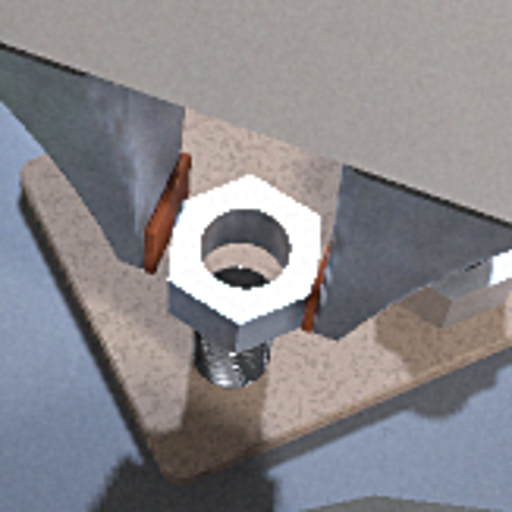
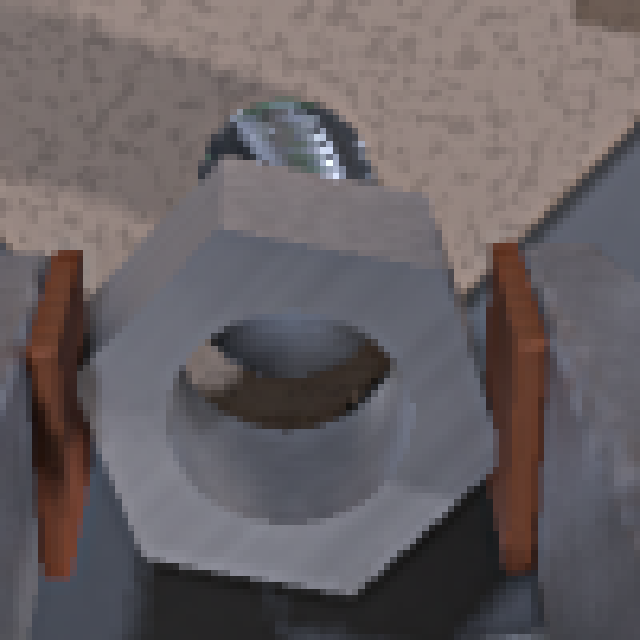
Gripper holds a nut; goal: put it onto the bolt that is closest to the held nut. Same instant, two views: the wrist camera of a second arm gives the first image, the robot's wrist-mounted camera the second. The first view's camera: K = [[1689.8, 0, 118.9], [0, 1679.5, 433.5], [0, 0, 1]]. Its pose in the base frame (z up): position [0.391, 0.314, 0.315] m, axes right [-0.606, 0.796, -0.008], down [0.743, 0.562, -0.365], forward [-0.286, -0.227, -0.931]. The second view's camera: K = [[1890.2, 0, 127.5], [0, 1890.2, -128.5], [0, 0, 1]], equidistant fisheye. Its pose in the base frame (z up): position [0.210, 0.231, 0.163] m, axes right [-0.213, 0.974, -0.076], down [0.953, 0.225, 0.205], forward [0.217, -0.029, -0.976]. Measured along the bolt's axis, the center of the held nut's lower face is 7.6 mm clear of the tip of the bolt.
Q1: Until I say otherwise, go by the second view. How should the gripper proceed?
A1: It's lined up and straight, so guide it straight on.
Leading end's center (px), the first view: (240, 282)
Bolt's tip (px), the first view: (237, 301)
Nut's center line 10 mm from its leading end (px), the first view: (243, 257)
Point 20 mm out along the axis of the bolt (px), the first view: (244, 251)
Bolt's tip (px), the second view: (288, 292)
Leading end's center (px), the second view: (288, 333)
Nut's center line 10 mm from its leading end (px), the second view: (289, 396)
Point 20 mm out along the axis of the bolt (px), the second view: (289, 414)
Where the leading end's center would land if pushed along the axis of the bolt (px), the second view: (288, 290)
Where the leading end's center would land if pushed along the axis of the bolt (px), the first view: (238, 300)
